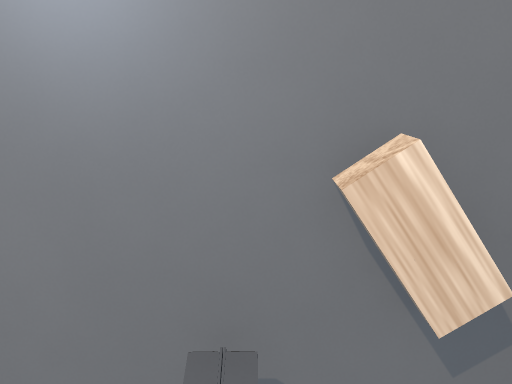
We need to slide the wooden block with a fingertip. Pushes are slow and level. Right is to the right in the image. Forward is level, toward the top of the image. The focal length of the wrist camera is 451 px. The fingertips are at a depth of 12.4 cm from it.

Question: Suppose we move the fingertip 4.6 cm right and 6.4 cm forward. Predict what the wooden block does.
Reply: It slides, and turns clockwise by about 50° (seen from above).

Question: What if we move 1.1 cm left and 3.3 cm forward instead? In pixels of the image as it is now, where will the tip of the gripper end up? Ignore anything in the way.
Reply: [180, 245]
